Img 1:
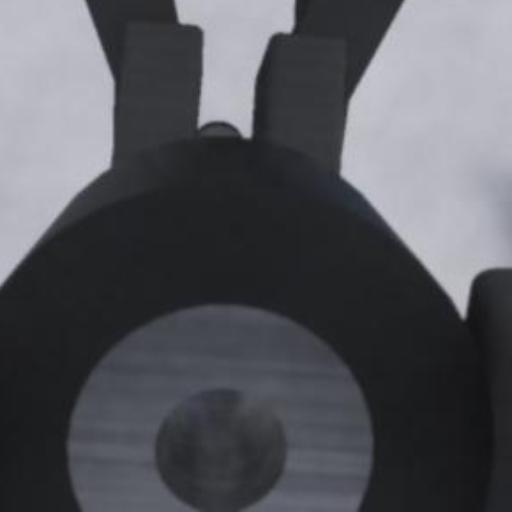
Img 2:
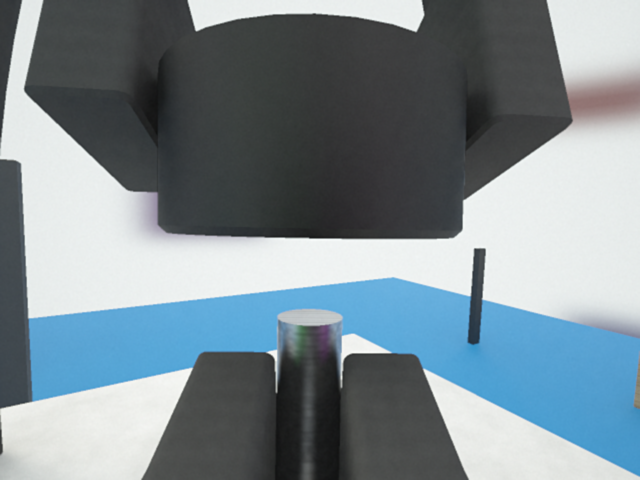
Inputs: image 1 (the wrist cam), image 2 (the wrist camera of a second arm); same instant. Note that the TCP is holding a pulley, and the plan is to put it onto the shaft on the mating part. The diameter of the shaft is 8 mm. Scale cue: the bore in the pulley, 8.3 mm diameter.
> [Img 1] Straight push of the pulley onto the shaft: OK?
Yes. It's lined up and straight, so slide it straight on.
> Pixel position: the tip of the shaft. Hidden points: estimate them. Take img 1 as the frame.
(219, 280)
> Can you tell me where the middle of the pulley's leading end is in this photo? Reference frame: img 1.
(219, 326)
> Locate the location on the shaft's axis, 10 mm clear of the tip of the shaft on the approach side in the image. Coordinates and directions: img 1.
(219, 325)
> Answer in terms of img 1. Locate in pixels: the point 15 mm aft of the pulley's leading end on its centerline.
(220, 436)
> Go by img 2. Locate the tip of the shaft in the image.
(310, 316)
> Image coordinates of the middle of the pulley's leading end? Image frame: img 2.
(311, 234)
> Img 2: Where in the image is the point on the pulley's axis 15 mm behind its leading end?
(313, 110)
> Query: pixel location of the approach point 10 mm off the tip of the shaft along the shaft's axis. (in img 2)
(311, 235)
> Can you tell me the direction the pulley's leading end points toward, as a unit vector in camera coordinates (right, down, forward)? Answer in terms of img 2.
[-0.02, 1.00, 0.04]
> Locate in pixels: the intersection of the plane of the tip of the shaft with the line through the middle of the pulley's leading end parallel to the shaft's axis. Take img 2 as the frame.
(310, 316)
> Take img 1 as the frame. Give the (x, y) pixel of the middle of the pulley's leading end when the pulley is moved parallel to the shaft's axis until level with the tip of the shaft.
(219, 280)
